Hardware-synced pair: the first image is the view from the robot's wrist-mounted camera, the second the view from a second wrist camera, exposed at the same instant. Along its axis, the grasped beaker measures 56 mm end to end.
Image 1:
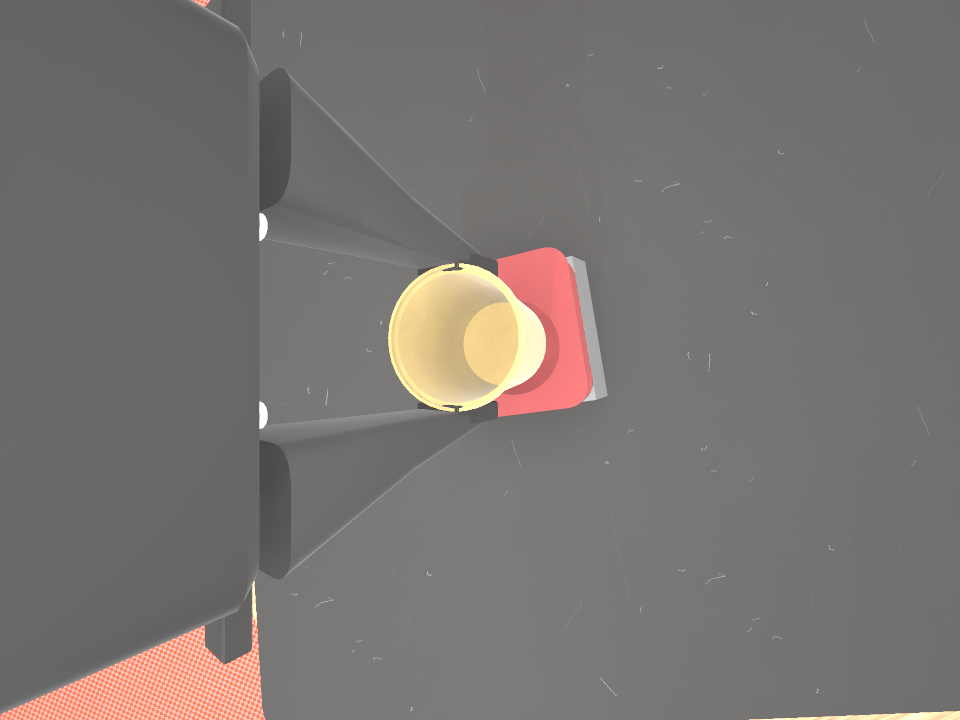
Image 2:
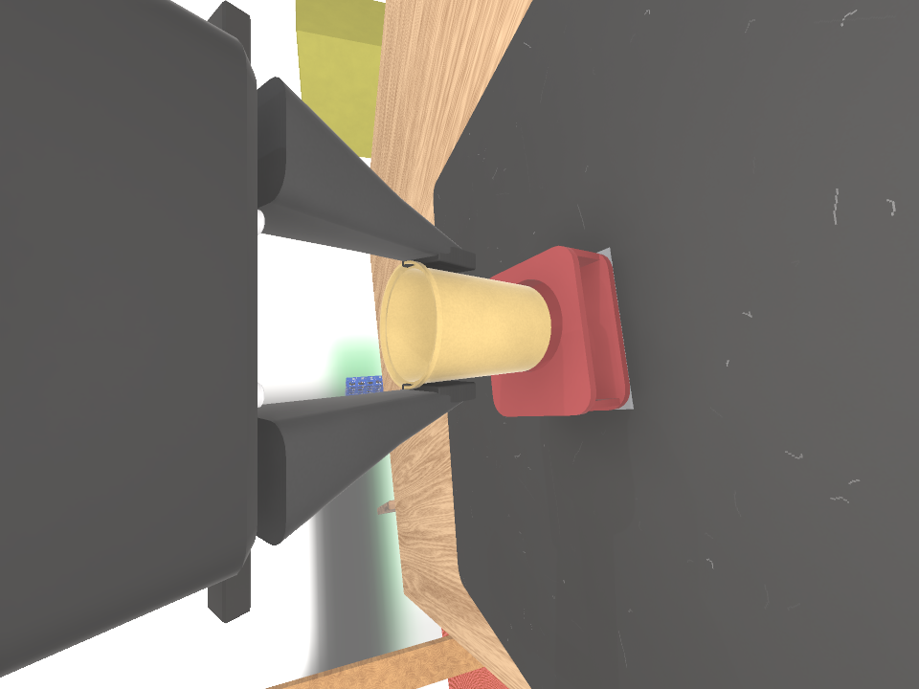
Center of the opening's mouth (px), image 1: [512, 347]
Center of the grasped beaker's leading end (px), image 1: [502, 343]
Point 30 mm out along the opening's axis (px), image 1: [492, 345]
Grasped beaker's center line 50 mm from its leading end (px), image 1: [459, 338]
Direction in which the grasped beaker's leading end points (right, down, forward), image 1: [0.33, 0.00, 0.94]
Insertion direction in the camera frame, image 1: [0.33, 0.00, 0.94]
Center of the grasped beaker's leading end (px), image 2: [519, 328]
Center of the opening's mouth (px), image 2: [526, 325]
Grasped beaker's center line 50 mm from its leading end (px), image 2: [418, 325]
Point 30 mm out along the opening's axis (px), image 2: [473, 323]
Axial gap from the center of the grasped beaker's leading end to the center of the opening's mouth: 7 mm
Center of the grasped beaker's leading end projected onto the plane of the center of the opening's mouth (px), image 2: [530, 329]
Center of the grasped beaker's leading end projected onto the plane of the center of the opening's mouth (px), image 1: [507, 344]
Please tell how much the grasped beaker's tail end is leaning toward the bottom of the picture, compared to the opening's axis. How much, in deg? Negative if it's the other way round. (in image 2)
0
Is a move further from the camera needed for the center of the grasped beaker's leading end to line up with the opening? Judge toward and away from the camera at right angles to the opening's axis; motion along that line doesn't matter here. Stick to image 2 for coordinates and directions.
Yes
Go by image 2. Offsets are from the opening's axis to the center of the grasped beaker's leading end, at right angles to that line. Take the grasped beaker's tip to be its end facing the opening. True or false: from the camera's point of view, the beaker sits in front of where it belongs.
True
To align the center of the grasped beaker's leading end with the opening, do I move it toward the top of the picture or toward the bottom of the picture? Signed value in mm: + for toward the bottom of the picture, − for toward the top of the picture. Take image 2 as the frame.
-1
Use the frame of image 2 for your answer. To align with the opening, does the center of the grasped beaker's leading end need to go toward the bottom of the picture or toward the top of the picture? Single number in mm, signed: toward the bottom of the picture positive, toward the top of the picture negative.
-1
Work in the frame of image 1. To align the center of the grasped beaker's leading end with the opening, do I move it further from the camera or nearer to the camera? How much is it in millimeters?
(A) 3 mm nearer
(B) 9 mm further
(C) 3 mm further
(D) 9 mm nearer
A
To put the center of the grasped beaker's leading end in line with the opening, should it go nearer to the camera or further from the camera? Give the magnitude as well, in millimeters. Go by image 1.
Nearer, 3 mm
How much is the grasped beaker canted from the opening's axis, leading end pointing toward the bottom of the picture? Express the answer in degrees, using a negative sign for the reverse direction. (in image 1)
0
